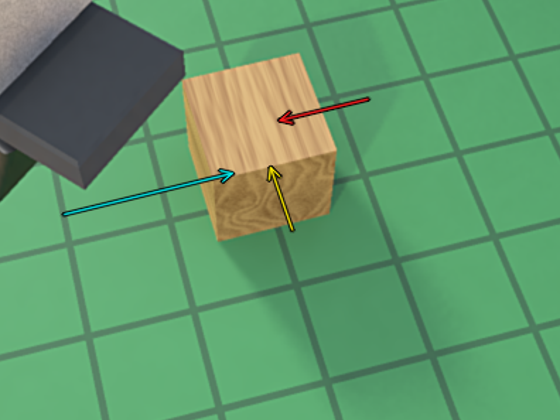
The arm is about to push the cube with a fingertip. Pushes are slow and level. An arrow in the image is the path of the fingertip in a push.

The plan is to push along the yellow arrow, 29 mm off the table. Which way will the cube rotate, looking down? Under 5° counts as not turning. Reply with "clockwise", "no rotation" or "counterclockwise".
no rotation

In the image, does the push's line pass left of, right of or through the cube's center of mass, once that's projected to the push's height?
Through it

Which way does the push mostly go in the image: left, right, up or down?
up

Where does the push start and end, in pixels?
From (292, 230) to (270, 167)
